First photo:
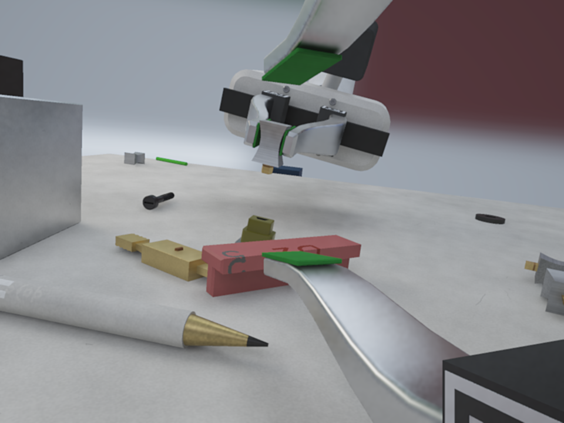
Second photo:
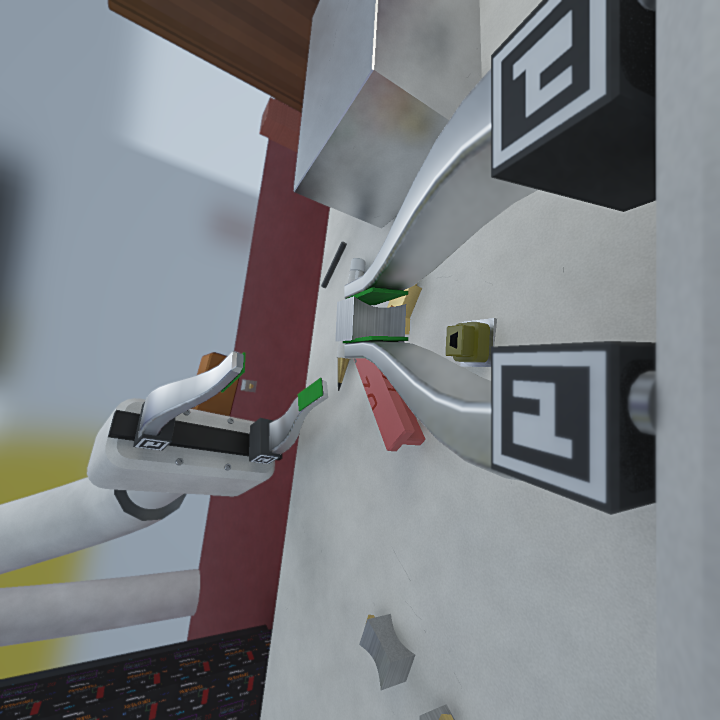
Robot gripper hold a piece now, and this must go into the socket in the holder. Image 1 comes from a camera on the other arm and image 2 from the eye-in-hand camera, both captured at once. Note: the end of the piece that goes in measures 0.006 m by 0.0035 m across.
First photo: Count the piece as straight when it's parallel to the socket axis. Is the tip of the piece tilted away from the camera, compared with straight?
Yes
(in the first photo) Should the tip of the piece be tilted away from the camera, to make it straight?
No
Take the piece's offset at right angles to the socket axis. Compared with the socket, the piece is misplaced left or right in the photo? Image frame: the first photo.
Left
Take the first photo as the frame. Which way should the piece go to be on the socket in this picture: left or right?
right
